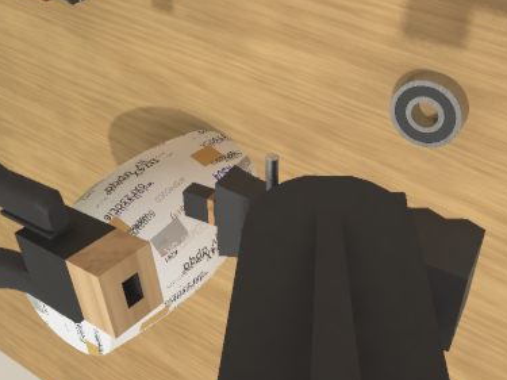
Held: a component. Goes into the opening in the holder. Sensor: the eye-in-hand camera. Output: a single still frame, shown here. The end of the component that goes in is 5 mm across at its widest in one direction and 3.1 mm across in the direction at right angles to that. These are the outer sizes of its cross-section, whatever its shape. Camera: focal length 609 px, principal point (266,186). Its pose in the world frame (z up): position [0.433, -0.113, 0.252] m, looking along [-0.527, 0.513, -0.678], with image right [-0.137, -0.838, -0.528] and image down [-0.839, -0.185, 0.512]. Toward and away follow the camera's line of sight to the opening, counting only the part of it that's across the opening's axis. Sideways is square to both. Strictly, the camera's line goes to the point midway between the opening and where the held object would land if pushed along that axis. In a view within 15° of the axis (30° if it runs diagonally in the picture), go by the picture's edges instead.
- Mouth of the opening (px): (133,290)
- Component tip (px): (188,198)
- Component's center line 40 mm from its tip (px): (421,275)
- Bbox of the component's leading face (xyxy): [182, 181, 194, 215]
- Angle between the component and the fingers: 66°
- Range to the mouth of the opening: 10.4 cm
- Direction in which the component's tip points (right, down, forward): [-0.89, -0.27, 0.38]
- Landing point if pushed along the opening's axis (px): (182,196)
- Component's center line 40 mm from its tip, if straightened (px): (403,275)

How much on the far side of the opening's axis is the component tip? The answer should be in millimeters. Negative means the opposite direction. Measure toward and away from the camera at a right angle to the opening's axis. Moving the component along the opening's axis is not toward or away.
1.4

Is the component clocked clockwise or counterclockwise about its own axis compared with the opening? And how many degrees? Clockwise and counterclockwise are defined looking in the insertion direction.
Counterclockwise, 1°

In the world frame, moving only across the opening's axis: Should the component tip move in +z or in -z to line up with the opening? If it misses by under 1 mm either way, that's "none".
+z

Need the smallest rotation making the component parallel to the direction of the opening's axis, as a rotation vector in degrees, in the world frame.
[-11, 1, 9]

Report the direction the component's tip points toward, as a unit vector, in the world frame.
[0.15, 0.99, 0.08]

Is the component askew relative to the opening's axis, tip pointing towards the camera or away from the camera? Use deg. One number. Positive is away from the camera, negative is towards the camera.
-13

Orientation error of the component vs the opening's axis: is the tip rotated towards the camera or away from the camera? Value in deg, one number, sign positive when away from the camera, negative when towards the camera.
-13

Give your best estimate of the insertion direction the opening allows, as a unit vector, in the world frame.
[0.00, 0.99, -0.11]
